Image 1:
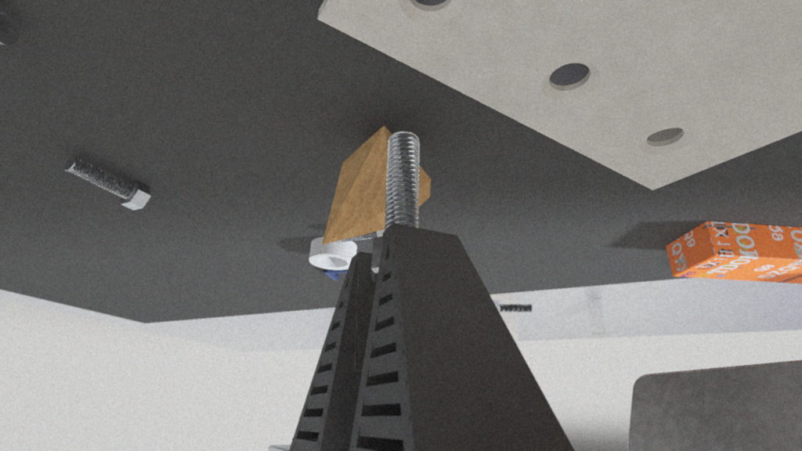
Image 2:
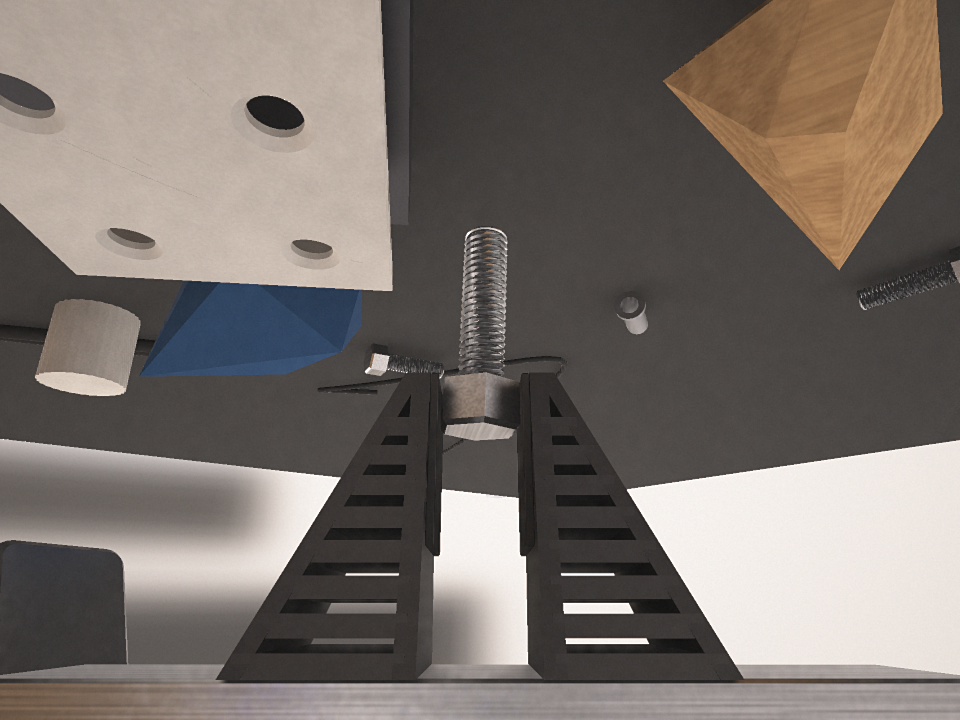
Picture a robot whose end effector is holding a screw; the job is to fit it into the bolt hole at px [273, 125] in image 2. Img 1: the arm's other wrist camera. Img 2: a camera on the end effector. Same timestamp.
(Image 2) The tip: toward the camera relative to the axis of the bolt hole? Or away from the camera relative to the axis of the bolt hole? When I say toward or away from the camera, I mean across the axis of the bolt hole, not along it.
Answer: away

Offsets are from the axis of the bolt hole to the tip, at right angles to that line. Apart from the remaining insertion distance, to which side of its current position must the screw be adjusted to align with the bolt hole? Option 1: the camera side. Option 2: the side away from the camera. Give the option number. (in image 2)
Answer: 1

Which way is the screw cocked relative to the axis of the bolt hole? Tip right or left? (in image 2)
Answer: right

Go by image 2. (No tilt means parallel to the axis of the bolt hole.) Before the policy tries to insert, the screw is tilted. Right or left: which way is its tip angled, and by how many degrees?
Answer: Right, 2 degrees
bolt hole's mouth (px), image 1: (570,82)
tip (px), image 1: (403,139)
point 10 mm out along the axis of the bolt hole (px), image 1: (575,120)
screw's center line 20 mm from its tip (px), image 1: (402,209)
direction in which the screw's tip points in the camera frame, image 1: [0.02, -0.90, 0.44]
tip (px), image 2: (486,236)
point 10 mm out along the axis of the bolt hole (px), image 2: (265,181)
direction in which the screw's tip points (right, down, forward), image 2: [0.04, -0.94, 0.35]
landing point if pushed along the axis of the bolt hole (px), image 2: (486,219)
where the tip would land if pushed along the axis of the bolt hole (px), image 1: (404,127)

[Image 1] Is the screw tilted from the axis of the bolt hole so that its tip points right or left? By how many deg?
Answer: left, 1°

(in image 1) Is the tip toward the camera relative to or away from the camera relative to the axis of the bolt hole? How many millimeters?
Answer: away, 10.8 mm

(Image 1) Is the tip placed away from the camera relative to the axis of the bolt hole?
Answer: yes

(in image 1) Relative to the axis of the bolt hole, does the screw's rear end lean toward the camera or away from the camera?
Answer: toward

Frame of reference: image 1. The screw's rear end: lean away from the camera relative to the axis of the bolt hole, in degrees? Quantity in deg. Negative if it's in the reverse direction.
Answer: -2
